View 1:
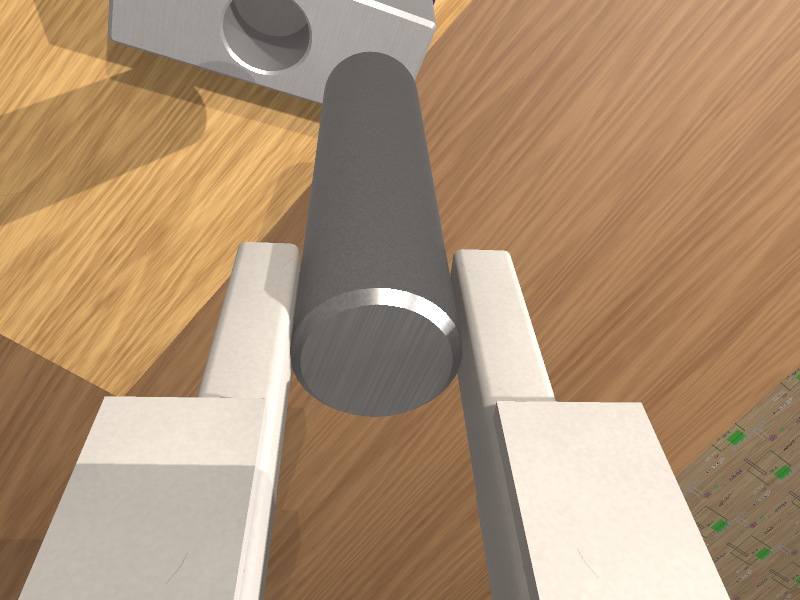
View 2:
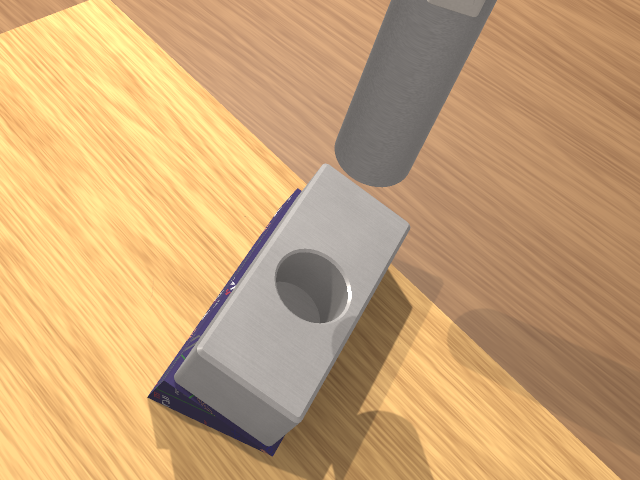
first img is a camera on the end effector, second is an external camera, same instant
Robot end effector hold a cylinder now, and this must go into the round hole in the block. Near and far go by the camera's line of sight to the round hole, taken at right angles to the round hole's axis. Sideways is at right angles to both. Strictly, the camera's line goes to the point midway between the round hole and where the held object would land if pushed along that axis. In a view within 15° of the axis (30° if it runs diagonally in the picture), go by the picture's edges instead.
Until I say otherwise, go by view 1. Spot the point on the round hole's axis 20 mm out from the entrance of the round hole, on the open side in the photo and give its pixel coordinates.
x=260, y=61
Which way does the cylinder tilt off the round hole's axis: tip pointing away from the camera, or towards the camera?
Away
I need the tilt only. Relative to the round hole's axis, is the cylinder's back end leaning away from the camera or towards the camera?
Towards
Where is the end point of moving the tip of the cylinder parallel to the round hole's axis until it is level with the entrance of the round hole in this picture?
x=370, y=36
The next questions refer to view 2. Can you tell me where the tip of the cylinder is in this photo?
x=371, y=157
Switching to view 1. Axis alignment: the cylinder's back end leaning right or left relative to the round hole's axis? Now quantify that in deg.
Left, 1.3 degrees
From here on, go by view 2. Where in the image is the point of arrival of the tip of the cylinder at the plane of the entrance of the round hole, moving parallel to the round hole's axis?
x=327, y=209
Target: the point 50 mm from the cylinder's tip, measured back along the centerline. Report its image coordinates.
x=410, y=72
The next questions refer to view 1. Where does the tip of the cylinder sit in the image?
x=371, y=97
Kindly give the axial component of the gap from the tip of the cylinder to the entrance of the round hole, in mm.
42 mm
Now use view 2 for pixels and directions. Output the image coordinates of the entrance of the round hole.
x=313, y=286
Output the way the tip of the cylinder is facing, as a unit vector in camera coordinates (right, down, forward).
[-0.23, 0.53, 0.82]
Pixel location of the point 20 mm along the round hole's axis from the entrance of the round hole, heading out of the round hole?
x=334, y=263
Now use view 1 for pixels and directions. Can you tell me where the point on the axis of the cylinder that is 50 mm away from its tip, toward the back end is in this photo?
x=372, y=163
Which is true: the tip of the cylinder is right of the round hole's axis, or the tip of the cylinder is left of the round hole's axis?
Right
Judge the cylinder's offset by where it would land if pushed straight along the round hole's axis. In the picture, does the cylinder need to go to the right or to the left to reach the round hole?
It needs to go to the left.
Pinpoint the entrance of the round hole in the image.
x=266, y=33
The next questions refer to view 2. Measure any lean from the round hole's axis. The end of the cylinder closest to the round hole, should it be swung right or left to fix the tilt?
It should be swung left.
